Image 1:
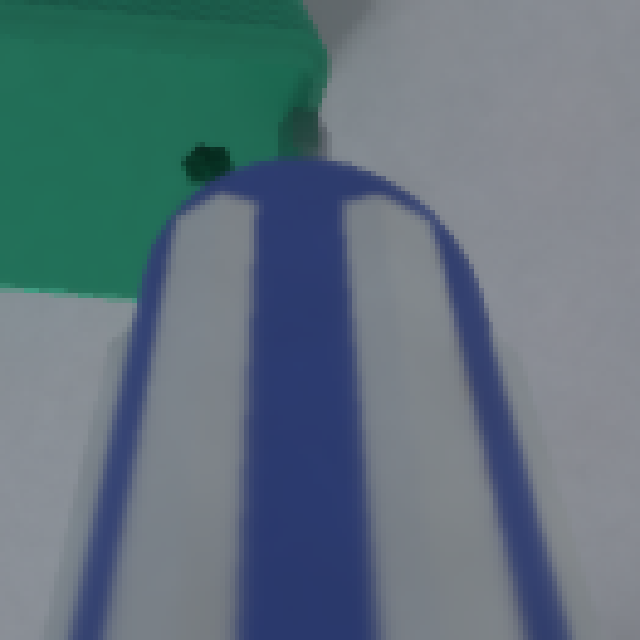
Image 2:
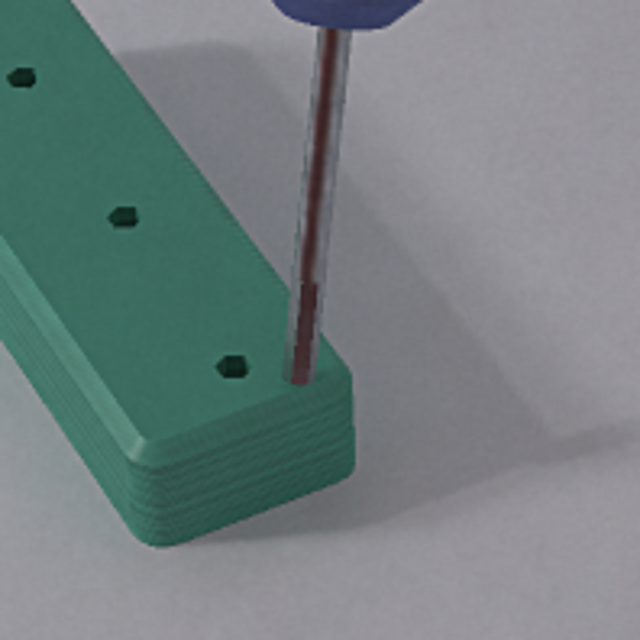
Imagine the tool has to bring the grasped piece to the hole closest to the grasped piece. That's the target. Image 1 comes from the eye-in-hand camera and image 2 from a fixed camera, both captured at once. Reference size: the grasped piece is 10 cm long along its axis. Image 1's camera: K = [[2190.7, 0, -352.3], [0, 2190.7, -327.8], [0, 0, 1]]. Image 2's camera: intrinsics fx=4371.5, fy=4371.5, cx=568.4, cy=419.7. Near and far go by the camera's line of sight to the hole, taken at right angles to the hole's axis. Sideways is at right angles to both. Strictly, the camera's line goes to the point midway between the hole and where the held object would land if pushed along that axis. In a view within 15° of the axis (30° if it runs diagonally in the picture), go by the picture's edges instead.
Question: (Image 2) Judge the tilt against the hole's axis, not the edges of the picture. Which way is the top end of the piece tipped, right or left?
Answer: It's tipped right.
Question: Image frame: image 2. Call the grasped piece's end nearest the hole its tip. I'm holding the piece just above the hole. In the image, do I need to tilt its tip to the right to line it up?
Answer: Yes
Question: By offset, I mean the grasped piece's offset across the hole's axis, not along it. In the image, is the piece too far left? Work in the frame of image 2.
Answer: No
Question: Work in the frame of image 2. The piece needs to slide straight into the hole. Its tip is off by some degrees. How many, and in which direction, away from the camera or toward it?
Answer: 25 degrees, toward the camera.
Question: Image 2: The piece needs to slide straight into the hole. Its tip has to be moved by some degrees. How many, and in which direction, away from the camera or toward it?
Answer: 25 degrees, away from the camera.
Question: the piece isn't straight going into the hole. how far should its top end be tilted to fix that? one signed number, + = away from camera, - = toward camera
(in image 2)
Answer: -25°
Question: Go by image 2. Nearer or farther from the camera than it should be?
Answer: nearer
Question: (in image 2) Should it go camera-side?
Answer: No.
